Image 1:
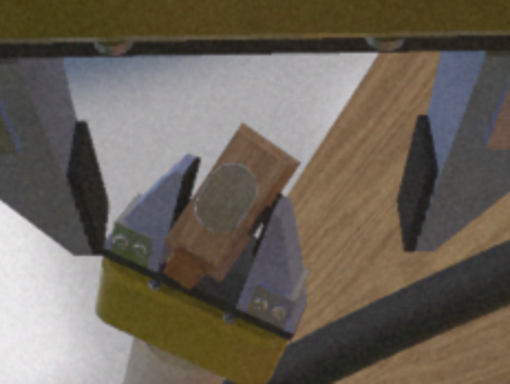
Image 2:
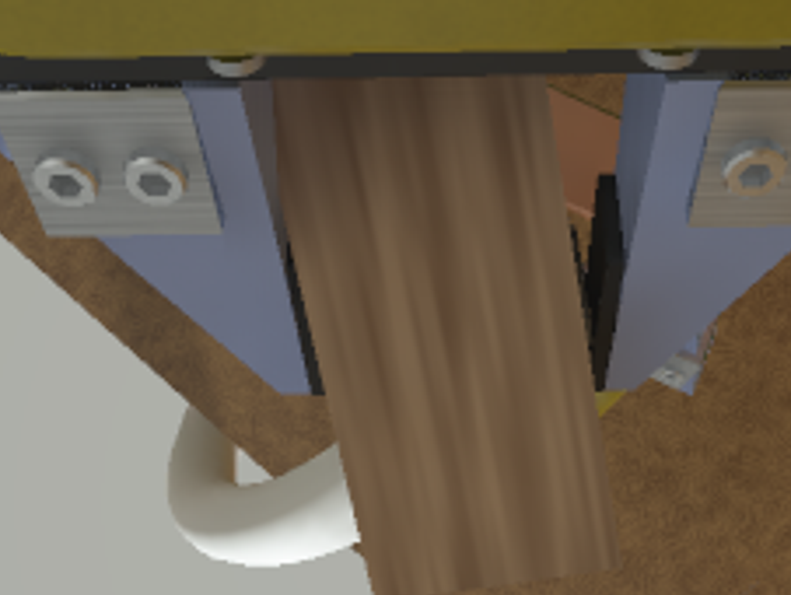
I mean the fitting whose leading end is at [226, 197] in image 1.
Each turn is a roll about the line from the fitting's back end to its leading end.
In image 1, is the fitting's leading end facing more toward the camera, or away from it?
Toward
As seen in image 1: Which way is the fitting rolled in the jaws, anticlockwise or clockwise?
Clockwise
